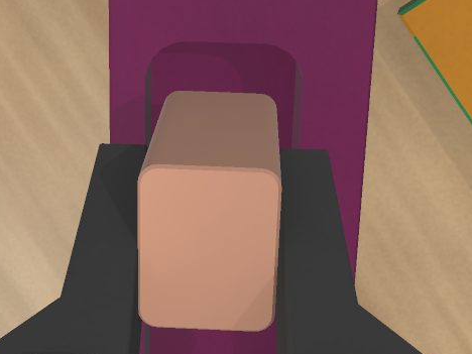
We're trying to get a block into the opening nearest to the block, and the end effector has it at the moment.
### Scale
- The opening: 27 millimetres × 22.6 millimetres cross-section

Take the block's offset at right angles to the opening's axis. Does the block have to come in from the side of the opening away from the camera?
Yes
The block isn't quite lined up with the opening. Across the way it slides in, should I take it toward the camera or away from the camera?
toward
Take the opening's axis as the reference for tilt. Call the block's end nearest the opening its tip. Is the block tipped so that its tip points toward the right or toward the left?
Its tip points toward the right.
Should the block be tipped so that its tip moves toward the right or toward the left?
Its tip should move toward the left.
